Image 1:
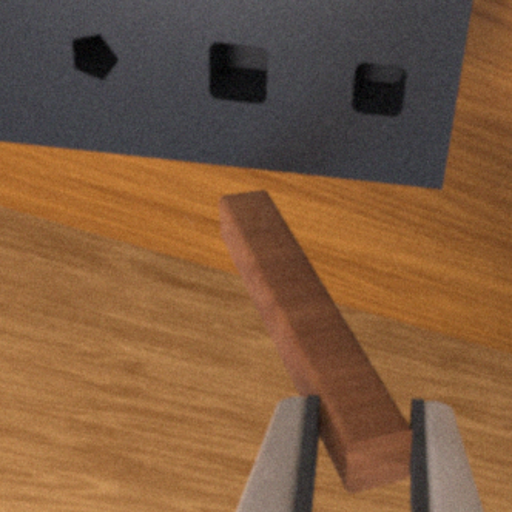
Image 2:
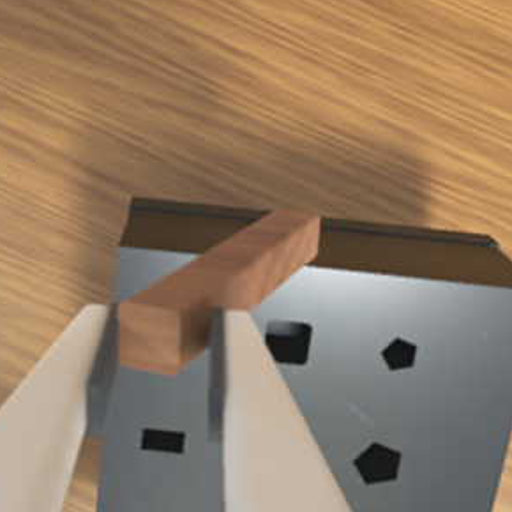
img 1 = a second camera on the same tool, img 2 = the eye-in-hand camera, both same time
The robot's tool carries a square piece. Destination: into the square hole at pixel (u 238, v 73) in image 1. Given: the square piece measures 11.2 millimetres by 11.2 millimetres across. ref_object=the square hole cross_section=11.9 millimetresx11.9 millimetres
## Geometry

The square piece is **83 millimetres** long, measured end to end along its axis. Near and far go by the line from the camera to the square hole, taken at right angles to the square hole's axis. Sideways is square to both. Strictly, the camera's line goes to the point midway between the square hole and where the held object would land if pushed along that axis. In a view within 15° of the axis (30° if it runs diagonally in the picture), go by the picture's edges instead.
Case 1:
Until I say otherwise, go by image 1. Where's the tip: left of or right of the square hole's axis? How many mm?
right, 10.1 mm

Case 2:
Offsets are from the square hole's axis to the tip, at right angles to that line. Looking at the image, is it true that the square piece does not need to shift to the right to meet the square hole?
Yes

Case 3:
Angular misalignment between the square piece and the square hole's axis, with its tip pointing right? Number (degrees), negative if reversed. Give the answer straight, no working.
-21

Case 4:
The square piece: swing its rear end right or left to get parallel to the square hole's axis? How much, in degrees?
left, 21°
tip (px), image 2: (296, 232)
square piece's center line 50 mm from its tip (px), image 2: (221, 286)
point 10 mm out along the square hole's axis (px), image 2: (290, 358)
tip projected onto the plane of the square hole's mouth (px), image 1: (247, 207)
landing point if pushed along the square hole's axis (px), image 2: (294, 228)
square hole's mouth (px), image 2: (287, 342)
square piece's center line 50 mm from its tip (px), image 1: (315, 344)

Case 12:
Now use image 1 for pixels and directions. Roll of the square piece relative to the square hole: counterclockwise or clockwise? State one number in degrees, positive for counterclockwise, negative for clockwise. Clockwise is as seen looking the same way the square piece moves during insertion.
4

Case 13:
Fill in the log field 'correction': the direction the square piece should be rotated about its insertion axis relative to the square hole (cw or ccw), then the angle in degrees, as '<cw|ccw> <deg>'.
cw 4
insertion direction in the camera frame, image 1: [-0.01, -0.61, 0.79]
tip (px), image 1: (244, 215)
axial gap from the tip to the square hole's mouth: 3.8 mm

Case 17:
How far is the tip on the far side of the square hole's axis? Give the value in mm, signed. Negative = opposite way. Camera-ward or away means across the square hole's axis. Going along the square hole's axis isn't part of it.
28.5
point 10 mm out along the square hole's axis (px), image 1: (231, 91)
